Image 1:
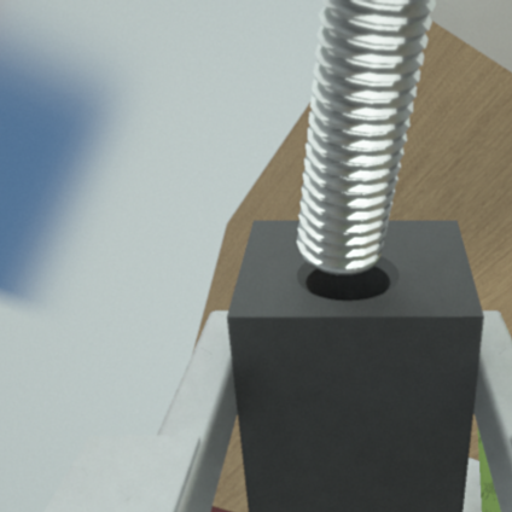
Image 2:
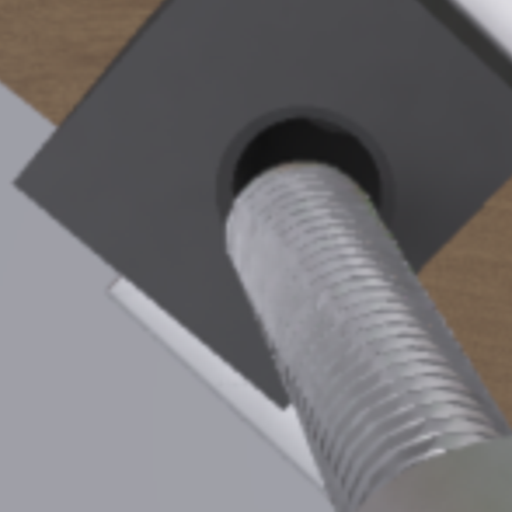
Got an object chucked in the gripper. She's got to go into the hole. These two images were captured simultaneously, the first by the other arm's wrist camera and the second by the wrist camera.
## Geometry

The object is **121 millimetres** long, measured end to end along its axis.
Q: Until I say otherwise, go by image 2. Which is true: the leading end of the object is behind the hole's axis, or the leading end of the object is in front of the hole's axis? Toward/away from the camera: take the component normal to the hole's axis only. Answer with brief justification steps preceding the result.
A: Image 2: tip at (300, 230), hole at (305, 194)
Image 1: tip at (339, 247), hole at (348, 274)
Let g be the gap along the axis, d the offset away from image 2's camera, and s the offset to the right in image 2
s ≈ 0.8 mm
In image 2 it looks 4.7 mm out along the axis: 0.29 g + 0.96 d = 4.7
In image 1 it looks 6.1 mm out along the axis: 0.87 g - 0.2 d - 0.45 s = 6.1
Solving: g = 8.0 mm, d = 2.5 mm
So: behind
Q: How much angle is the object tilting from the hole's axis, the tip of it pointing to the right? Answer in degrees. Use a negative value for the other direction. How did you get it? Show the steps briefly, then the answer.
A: Tip at (300, 230)
50 mm back along its center line: (379, 384)
If it were straight, that would be at (257, 363)
The difference has a component of 122.1 px to the right
At about 9.15 px/mm, that's 122.1 / 9.15 = 13.3 mm
Its back end leans asin(13.3 / 50) = 15° that way, so its tip points to the left
So: -15
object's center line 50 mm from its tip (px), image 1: (371, 41)
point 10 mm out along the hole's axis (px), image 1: (347, 236)
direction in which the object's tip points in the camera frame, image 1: [-0.15, 0.70, 0.69]
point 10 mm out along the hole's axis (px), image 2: (298, 215)
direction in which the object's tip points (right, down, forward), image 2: [-0.28, -0.42, 0.86]
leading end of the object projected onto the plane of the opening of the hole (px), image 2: (306, 213)
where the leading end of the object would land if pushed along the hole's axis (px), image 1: (339, 277)
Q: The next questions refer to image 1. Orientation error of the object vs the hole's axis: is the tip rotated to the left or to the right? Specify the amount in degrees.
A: left, 7°
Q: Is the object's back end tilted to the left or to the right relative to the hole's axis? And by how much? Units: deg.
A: right, 7°
